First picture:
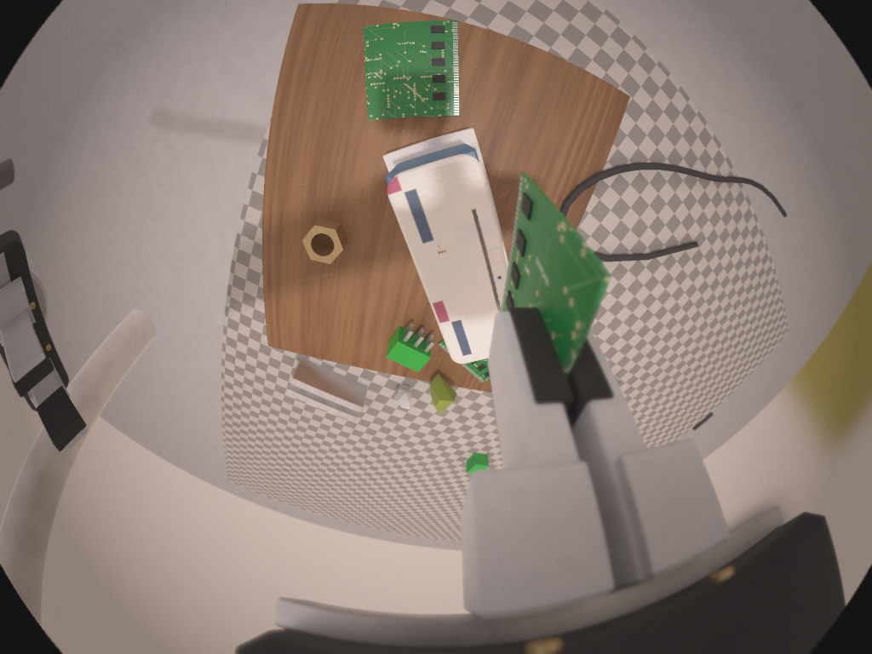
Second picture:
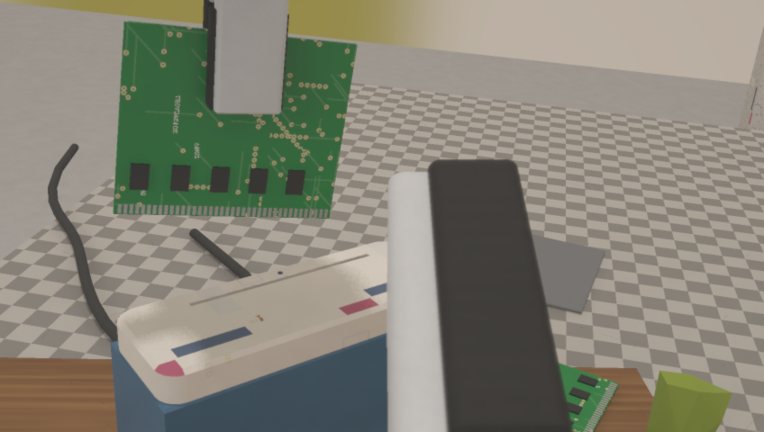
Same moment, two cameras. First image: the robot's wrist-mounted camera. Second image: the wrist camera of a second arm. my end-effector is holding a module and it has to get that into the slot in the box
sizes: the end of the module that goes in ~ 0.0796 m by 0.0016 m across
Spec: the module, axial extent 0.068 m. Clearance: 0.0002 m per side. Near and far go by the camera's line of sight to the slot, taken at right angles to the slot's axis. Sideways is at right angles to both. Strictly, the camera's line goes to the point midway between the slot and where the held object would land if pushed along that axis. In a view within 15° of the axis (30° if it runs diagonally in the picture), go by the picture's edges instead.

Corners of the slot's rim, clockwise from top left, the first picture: (472, 212), (476, 211), (506, 333), (503, 333)

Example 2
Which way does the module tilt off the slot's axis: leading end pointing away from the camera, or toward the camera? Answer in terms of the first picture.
Toward

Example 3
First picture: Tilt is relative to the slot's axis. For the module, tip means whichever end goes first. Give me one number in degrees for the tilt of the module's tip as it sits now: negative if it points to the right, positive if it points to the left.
-3°

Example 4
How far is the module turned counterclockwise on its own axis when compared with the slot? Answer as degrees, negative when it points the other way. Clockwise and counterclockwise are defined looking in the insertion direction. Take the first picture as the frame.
-18
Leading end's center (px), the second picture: (225, 215)
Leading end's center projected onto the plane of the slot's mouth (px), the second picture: (226, 282)
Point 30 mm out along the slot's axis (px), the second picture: (286, 207)

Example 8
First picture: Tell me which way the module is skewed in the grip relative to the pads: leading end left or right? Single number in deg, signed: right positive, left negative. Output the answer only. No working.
0
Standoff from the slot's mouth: 28.0 mm
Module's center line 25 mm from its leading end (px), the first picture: (522, 299)
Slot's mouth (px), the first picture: (492, 279)

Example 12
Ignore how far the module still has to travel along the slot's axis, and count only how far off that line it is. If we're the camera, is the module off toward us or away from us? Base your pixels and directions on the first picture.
toward us
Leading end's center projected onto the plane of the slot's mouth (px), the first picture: (498, 239)
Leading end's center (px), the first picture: (510, 263)
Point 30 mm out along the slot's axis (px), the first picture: (501, 310)
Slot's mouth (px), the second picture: (285, 277)

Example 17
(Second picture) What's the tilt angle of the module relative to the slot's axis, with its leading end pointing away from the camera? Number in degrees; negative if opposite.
-1

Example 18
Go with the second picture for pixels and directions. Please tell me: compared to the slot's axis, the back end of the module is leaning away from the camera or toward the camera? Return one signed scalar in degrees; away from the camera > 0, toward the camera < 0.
+1
